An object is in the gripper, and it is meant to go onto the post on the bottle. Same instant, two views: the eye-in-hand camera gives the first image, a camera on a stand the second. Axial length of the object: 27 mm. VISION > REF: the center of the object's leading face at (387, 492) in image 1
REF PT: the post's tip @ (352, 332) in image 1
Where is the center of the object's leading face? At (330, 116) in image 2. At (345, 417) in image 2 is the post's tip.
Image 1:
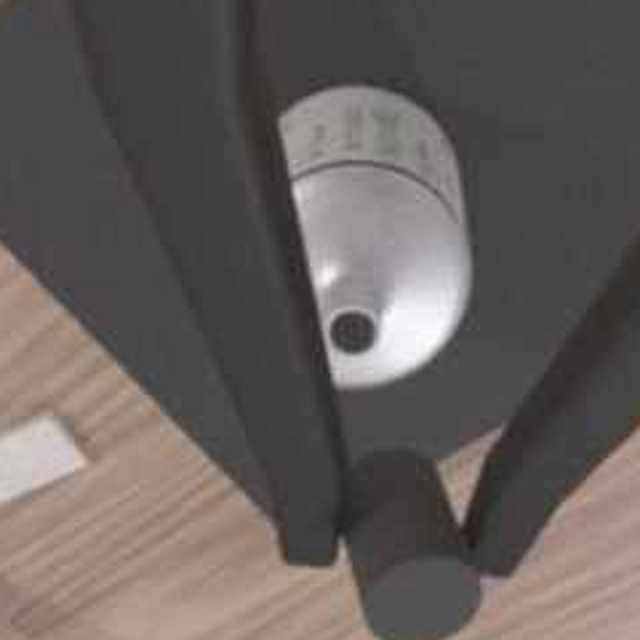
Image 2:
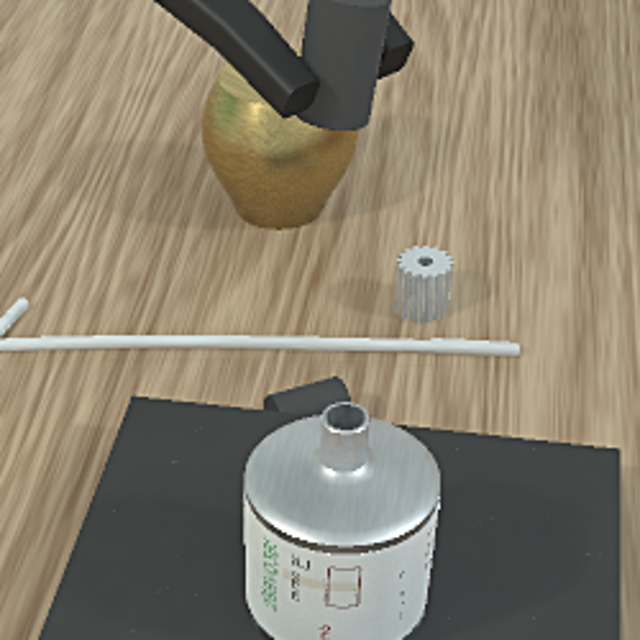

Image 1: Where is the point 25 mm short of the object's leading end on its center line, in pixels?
(420, 596)
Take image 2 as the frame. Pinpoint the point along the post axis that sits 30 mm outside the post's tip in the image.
(351, 321)
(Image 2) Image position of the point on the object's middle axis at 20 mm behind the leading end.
(345, 24)
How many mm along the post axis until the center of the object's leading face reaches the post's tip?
75.8 mm
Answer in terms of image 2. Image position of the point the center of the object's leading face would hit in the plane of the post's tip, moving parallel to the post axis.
(320, 383)
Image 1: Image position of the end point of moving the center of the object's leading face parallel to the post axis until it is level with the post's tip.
(379, 268)
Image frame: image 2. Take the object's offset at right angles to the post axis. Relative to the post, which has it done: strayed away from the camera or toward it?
away
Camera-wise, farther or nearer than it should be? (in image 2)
Farther
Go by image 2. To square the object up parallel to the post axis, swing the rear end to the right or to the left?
Left
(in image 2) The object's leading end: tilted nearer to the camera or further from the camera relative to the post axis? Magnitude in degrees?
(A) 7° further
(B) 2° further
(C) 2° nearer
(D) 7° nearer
D
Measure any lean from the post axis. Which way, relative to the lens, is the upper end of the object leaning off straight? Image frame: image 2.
Away from the lens
